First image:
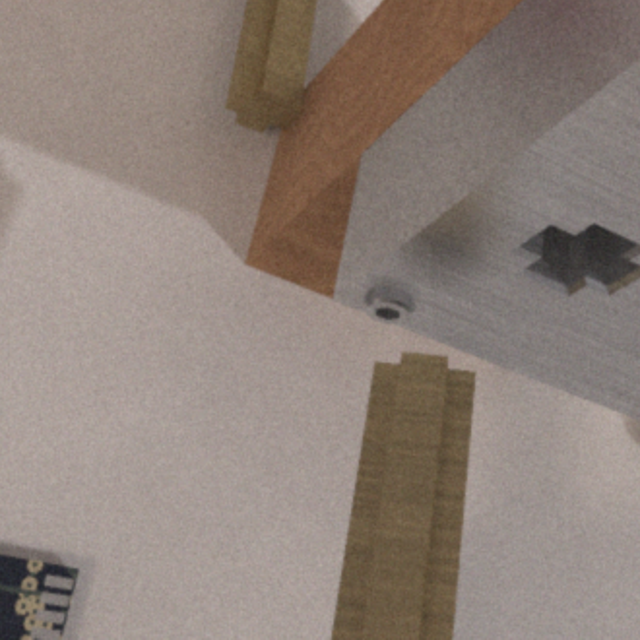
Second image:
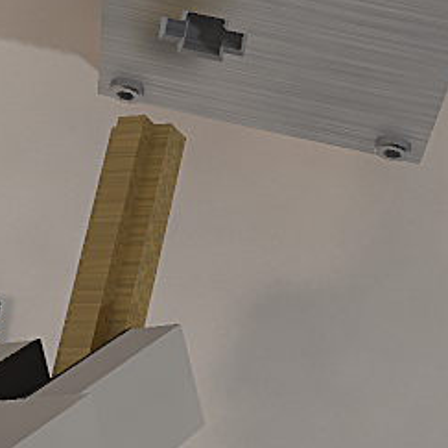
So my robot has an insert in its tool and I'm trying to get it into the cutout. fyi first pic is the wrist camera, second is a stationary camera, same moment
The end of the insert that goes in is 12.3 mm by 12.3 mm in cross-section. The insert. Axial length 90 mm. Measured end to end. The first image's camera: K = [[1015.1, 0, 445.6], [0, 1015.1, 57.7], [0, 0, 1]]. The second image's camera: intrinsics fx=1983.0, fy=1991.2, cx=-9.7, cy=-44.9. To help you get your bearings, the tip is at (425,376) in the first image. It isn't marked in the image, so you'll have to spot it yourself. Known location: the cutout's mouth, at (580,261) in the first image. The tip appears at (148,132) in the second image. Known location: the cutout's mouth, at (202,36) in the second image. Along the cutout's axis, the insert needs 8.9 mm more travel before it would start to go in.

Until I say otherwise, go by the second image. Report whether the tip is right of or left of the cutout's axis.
left

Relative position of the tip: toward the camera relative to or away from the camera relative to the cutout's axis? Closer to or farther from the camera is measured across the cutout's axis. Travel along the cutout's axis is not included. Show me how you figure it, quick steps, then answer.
The second image: tip at (148,132), cutout at (202,36)
The first image: tip at (425,376), cutout at (580,261)
Let g be the gap along the axis, d the offset away from the second image's camera, and s the offset to the right in the second image
s ≈ -5.3 mm
In the second image it looks 18.8 mm out along the axis: 0.87 g + 0.49 d = 18.8
In the first image it looks -18.7 mm across the axis (right is positive): -0.65 d + 0.76 s = -18.7
Solving: g = 8.9 mm, d = 22.6 mm
Answer: away

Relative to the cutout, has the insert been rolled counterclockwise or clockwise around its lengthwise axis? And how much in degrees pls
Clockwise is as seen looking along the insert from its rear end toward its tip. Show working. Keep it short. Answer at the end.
Across its tip, its midline runs from (119,134) to (178,130)
Matched to the cutout, that would run from (114,125) to (182,140)
So it's rolled about 32° counterclockwise
Answer: counterclockwise, 32°
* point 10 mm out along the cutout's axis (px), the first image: (579,341)
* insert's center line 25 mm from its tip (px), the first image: (398,598)
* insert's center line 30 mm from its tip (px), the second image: (112,287)
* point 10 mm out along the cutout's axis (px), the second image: (191,87)
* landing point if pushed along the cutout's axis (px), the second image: (159,89)
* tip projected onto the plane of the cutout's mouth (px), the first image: (433,310)
